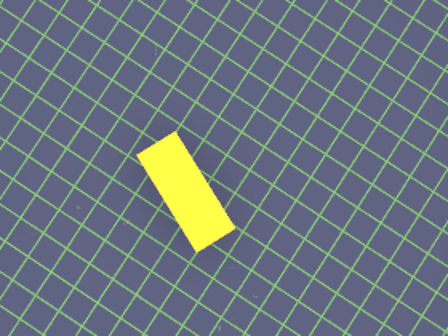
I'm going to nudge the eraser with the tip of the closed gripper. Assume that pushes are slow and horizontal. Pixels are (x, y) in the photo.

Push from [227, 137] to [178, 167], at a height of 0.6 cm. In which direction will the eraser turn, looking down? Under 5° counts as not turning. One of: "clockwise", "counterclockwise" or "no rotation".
counterclockwise
